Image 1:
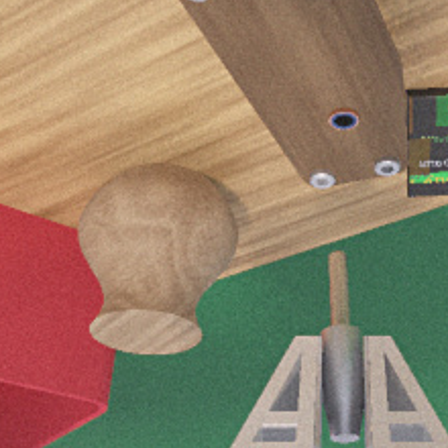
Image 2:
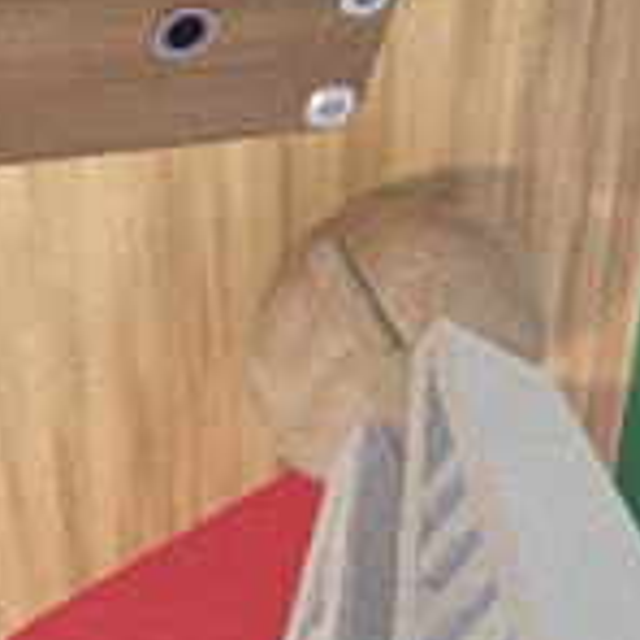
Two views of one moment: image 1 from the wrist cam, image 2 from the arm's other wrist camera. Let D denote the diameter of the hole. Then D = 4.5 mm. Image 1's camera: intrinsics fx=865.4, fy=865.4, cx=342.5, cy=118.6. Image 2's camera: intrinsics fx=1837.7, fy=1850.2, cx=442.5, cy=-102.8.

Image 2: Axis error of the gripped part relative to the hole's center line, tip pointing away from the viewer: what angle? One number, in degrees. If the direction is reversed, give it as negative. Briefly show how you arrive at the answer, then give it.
If it were straight, the gripped part would be seen about 53° from end-on
It's seen about 53° from end-on
Its tail end leans 53 - 53 = 0°
Final answer: 0
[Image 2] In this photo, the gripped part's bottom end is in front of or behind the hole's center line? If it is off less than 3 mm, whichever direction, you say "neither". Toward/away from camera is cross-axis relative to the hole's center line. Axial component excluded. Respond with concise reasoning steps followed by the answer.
Image 2: tip at (323, 248), hole at (185, 32)
Image 1: tip at (337, 253), hole at (343, 120)
Let g be the gap along the axis, d the offset away from image 2's camera, and s the offset to the right in image 2
s ≈ 2.0 mm
In image 2 it looks 26.3 mm out along the axis: 0.71 g + 0.71 d = 26.3
In image 1 it looks -1.8 mm across the axis (right is positive): -0.63 d + 0.78 s = -1.8
Solving: g = 31.7 mm, d = 5.3 mm
Final answer: behind
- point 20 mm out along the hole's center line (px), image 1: (345, 193)
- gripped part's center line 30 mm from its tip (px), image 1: (343, 391)
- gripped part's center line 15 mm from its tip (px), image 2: (387, 353)
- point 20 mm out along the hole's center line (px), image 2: (248, 150)
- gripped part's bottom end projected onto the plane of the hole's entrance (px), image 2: (216, 52)
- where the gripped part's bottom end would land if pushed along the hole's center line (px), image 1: (336, 134)
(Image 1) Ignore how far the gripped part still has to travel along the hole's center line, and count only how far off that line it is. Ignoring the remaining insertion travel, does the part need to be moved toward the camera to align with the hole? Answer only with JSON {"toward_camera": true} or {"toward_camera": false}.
{"toward_camera": true}
